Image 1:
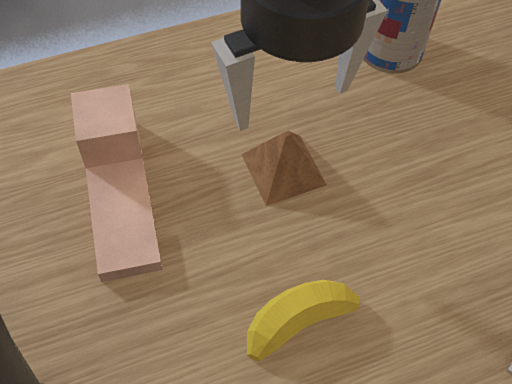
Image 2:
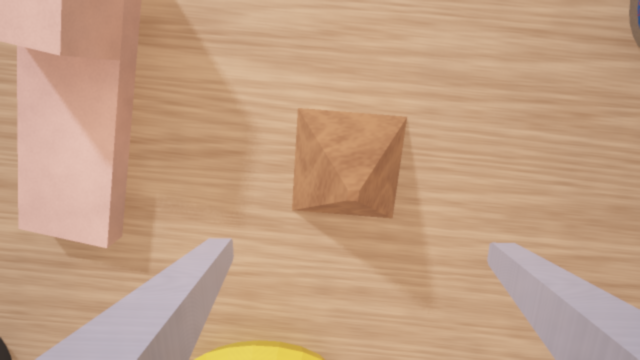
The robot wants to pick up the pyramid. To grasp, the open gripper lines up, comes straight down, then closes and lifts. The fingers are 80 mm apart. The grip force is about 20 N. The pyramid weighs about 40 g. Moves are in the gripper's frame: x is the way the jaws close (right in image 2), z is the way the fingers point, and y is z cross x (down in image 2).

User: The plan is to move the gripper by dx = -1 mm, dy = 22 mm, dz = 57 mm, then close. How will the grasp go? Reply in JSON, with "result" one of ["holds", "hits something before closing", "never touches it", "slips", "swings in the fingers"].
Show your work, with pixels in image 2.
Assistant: Open fingertips: (264, 235) and (428, 237)
Their height above the table: 34 mm
Way in: clear.
Between the pads: nothing. They close 11 mm to the side of it.
Answer: {"result": "never touches it"}

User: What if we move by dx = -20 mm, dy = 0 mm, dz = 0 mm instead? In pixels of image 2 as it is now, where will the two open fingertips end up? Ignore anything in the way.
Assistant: (171, 246) and (424, 250)

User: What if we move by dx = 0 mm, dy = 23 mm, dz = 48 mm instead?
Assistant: (263, 244) and (436, 247)
